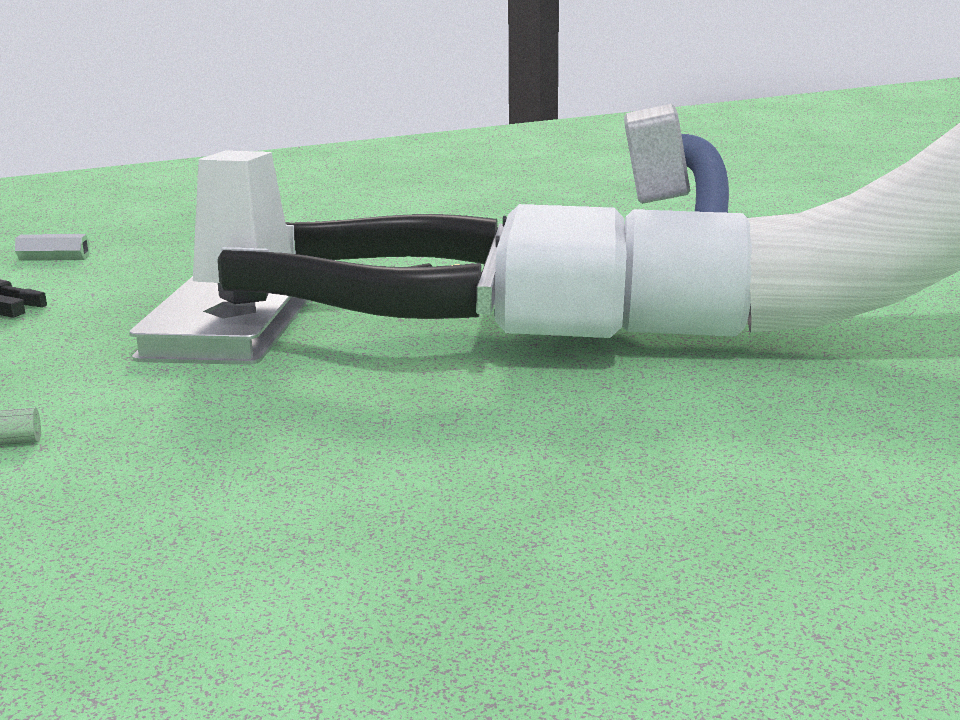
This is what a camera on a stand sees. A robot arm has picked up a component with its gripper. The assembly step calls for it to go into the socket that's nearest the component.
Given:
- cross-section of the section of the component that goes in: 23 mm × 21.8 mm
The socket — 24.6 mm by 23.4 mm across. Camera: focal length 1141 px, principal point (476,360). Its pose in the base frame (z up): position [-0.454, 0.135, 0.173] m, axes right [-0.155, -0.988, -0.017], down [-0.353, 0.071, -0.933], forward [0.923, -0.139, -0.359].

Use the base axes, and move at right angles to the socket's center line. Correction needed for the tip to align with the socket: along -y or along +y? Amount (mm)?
7 mm +y

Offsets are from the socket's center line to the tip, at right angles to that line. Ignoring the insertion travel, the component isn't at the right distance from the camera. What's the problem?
It's too close to the camera.

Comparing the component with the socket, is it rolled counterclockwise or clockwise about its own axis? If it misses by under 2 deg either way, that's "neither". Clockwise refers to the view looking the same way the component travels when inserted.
clockwise

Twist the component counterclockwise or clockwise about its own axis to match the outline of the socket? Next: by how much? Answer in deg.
8.1 deg counterclockwise

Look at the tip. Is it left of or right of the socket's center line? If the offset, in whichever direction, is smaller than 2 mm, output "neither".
right

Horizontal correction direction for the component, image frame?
left

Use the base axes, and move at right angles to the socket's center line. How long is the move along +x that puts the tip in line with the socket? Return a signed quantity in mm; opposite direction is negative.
2

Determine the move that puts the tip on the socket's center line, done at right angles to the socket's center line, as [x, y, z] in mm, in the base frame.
[1.9, 6.8, 0.0]

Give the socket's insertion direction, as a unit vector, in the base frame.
[0.00, 0.00, -1.00]
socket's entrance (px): (232,309)
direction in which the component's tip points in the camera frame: [0.01, 0.95, 0.32]
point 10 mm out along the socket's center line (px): (229,287)
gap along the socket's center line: 6 mm
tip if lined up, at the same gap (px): (230,297)
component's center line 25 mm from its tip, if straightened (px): (241,242)
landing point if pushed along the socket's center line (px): (247,309)
